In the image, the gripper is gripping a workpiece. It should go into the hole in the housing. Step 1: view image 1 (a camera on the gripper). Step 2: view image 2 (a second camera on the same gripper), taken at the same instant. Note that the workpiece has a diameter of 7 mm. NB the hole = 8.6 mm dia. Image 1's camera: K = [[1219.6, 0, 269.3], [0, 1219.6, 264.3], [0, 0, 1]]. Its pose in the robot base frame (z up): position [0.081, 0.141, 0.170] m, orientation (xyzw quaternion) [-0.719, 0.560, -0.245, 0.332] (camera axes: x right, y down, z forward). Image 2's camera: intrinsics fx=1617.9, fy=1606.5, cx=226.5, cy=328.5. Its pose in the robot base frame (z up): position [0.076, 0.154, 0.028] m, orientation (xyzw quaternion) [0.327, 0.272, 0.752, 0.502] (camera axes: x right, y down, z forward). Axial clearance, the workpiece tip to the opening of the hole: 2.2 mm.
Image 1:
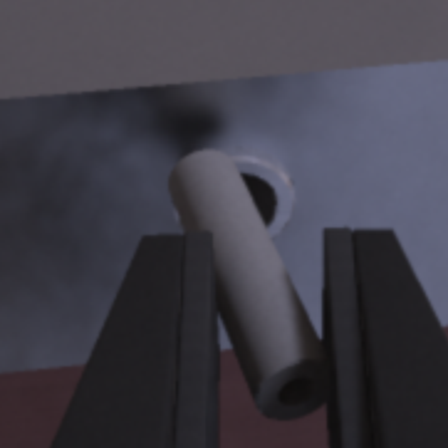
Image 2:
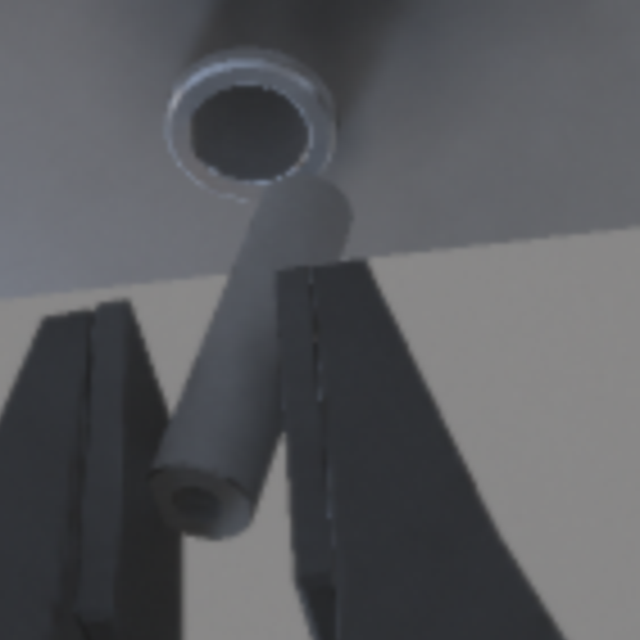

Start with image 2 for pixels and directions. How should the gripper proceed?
Swing the workpiece's back end 10° right and 2° to the near side, pivoting on its leading end. Move the workpiece 4.7 mm left and 4.5 mm to the near side. Then guide it straight in.

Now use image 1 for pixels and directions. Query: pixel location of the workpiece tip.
(202, 179)

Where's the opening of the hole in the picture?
(235, 207)

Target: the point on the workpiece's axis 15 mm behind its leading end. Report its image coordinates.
(246, 278)

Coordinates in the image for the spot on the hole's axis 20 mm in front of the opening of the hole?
(259, 345)

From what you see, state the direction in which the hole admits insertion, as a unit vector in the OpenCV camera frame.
[-0.13, -0.65, 0.75]

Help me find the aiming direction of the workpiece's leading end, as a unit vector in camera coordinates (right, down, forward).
[-0.30, -0.63, 0.71]

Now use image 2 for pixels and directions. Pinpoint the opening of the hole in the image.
(249, 135)

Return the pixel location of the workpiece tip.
(306, 210)

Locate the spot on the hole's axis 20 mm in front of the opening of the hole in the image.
(224, 316)

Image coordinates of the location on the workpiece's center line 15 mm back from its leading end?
(255, 347)

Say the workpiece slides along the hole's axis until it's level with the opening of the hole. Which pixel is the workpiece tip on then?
(308, 192)

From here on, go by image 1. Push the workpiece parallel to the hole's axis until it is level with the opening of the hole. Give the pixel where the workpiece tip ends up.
(200, 165)

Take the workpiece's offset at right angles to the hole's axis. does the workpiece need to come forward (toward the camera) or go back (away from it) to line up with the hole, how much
back, 6.0 mm

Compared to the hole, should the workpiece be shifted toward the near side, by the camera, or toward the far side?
Toward the far side, 6.0 mm.

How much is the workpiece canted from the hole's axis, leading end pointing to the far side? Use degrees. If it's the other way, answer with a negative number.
-1

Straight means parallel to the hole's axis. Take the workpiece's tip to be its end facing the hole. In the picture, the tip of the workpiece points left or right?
left

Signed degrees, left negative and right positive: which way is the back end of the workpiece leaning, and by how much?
+10°
